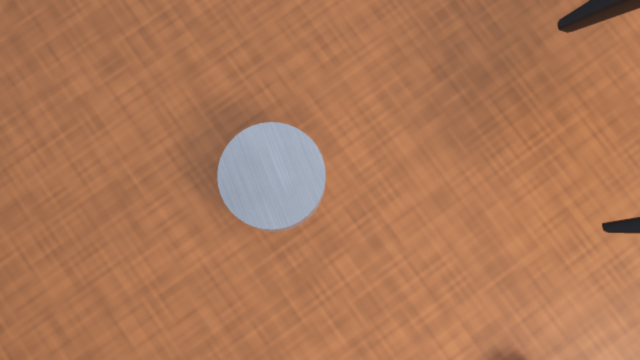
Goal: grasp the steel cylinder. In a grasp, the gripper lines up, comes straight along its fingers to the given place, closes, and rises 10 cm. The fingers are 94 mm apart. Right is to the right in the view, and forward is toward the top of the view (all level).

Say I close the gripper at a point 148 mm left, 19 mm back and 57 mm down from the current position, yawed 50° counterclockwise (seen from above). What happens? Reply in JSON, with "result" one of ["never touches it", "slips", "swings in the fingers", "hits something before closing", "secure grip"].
{"result": "secure grip"}
